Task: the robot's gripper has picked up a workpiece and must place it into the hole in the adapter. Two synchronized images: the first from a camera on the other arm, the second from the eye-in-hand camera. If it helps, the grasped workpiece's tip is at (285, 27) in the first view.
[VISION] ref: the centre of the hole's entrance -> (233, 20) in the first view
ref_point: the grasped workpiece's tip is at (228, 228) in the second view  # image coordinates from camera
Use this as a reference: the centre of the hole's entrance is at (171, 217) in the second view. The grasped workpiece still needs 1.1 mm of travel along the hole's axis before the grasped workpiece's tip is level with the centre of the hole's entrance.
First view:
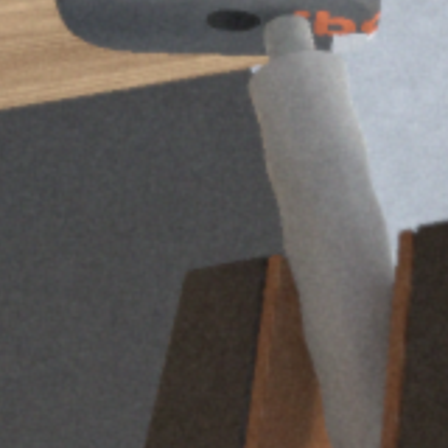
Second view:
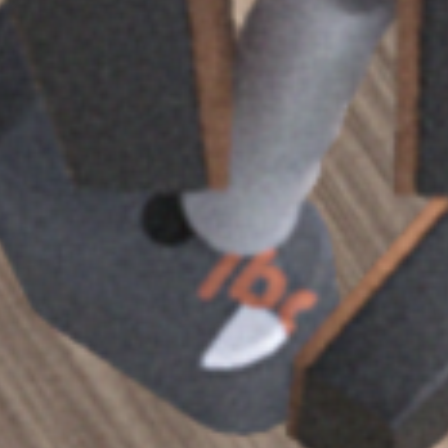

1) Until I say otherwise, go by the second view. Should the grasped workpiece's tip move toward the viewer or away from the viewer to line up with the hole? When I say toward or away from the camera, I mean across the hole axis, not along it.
Away

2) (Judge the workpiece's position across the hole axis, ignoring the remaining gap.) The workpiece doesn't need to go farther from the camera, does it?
Yes, it does.

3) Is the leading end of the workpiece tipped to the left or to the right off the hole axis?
Left

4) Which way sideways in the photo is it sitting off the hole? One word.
right

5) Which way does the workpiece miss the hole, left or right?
right
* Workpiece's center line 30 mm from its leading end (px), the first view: (365, 357)
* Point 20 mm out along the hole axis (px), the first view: (225, 248)
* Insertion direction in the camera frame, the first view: [0.02, -0.96, 0.26]
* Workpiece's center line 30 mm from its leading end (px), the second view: (313, 29)
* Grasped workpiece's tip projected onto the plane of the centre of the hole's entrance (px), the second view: (230, 234)
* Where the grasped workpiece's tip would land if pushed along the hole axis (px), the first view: (285, 15)

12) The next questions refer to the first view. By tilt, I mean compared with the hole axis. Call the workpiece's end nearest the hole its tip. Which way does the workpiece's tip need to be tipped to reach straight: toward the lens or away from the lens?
Toward the lens, by 10°.
